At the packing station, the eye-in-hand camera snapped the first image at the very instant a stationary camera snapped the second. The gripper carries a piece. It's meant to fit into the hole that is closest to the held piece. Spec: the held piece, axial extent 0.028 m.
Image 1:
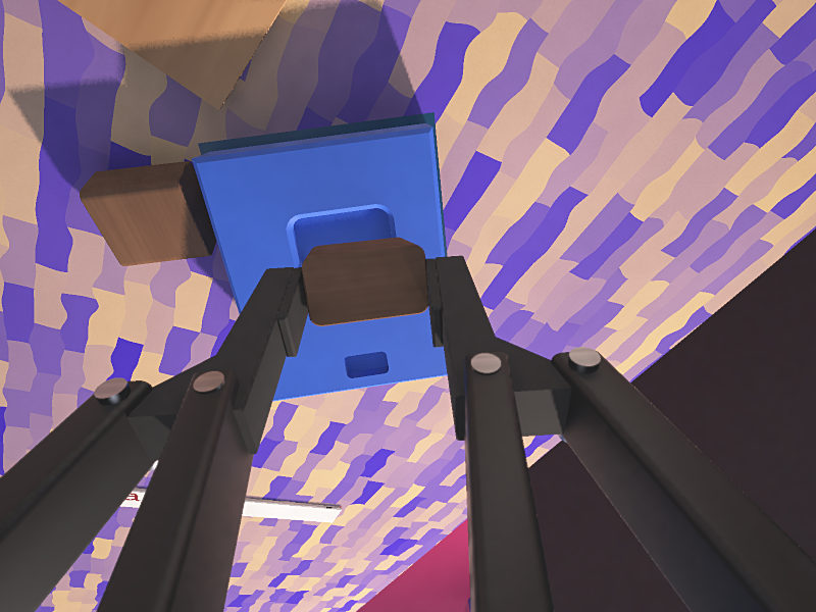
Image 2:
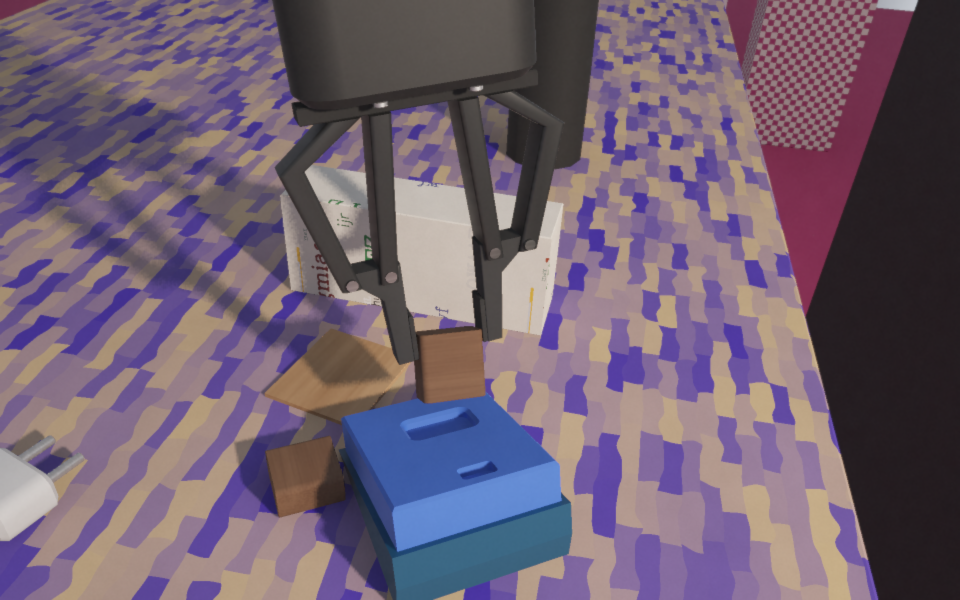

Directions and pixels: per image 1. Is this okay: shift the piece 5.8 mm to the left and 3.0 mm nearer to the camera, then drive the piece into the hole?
No. Swing the piece's tail end 2 degrees to the left and 13 degrees further from the camera, pivoting on its leading end. Turn it 3 degrees anticlockwise, as seen from its tail end. Then make that move, and push it straight in.
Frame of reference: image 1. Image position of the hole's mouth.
[343, 243]
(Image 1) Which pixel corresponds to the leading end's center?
[361, 269]
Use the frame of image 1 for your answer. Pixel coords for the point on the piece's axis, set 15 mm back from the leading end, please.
[364, 277]
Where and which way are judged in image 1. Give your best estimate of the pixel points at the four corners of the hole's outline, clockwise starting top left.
[289, 221], [387, 207], [395, 264], [302, 277]
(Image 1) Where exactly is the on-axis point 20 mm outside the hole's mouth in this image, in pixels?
[340, 265]
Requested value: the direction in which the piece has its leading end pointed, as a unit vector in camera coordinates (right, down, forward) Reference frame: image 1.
[-0.16, -0.20, 0.97]
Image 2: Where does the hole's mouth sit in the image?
[439, 423]
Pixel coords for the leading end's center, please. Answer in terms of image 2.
[451, 396]
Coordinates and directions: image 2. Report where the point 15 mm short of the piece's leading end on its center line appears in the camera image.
[448, 361]
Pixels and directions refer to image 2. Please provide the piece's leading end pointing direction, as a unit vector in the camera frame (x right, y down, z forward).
[0.06, 0.99, 0.10]
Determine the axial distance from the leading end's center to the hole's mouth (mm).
13.4
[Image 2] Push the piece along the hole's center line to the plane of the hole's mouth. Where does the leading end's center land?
[453, 424]
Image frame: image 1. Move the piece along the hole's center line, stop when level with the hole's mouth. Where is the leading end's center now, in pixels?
[362, 254]
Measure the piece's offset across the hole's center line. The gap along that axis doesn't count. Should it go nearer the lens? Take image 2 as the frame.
No
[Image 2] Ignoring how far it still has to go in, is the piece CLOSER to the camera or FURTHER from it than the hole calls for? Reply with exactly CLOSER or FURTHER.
CLOSER
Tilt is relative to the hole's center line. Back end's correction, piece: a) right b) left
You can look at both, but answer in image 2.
b
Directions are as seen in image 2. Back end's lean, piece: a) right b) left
a
